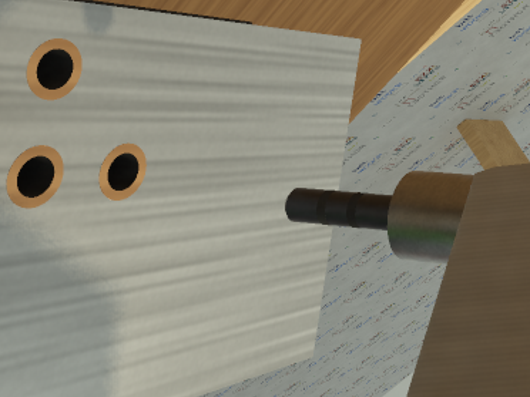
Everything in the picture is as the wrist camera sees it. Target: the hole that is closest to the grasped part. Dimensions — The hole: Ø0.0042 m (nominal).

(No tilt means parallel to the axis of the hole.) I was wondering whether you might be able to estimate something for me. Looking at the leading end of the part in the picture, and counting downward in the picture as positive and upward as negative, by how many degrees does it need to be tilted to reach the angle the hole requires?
-5°

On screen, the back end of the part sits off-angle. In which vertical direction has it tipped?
Up

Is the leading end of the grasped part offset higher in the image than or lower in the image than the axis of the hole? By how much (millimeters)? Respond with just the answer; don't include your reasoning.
0.1 mm higher

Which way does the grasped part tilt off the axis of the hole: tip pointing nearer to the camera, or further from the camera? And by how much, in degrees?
1° nearer

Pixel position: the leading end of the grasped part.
(292, 204)

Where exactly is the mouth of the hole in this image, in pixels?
(123, 171)

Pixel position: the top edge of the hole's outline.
(129, 153)

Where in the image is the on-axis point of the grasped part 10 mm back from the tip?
(376, 211)

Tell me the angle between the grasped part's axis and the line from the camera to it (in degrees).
54

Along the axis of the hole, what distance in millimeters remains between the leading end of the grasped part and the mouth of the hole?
22.9 mm

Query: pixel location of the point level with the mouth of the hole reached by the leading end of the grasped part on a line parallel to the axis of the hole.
(123, 171)
